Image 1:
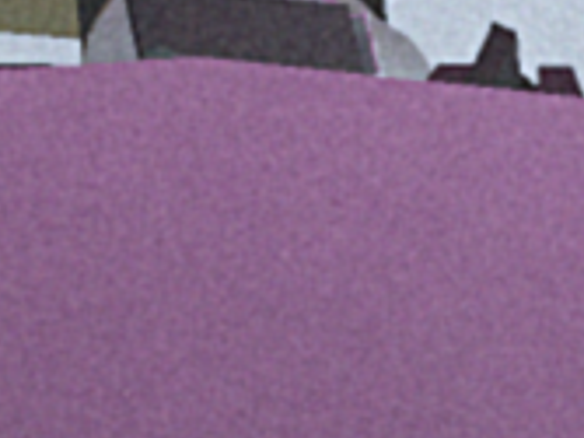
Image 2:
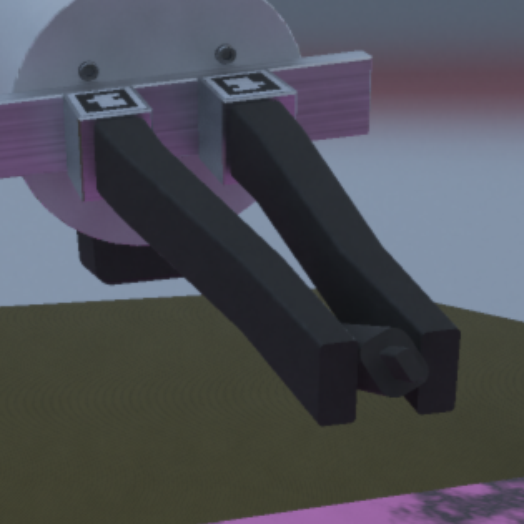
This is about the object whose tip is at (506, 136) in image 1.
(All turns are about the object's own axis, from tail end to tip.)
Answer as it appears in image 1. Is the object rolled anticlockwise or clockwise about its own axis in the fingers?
clockwise

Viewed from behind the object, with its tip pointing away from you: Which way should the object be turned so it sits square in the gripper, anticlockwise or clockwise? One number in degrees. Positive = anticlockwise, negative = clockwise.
22

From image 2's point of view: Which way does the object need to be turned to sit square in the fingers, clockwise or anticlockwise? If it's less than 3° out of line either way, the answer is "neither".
clockwise
